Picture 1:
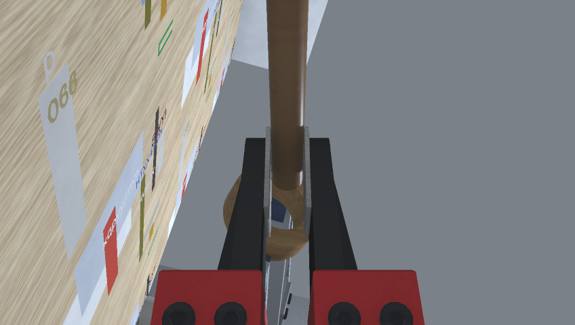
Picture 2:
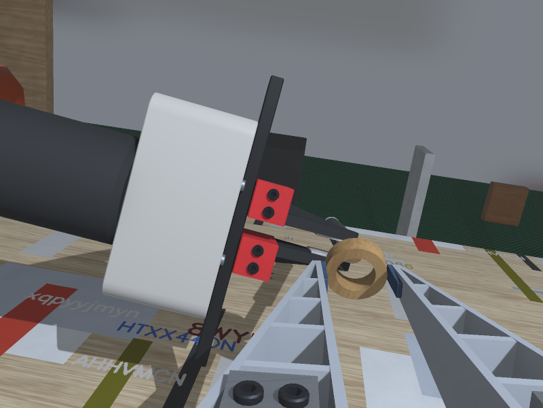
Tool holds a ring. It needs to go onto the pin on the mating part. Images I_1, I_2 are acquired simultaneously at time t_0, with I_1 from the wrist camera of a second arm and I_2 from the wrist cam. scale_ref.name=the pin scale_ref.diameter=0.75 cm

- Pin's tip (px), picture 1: (287, 179)
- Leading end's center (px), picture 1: (279, 202)
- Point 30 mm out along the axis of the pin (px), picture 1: (287, 244)
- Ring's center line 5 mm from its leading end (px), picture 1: (271, 212)
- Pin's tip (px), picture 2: (354, 254)
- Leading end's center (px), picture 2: (355, 263)
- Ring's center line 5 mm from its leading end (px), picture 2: (355, 269)
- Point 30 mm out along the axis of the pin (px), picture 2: (363, 266)
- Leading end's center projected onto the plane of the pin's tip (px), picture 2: (352, 259)
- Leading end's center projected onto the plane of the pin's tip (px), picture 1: (278, 179)

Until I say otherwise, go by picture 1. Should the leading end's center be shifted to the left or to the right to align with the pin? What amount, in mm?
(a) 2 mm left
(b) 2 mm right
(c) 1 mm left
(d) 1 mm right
b

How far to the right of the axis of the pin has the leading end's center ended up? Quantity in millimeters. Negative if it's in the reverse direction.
-2

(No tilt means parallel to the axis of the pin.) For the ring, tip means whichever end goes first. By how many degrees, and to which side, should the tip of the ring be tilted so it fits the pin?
24.5° to the left

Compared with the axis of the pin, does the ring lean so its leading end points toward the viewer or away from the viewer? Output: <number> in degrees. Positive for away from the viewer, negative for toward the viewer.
-2.7

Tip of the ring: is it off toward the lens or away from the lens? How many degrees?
Toward the lens, 2.7°

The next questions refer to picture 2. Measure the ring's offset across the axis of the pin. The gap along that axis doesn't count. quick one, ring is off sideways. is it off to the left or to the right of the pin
to the left
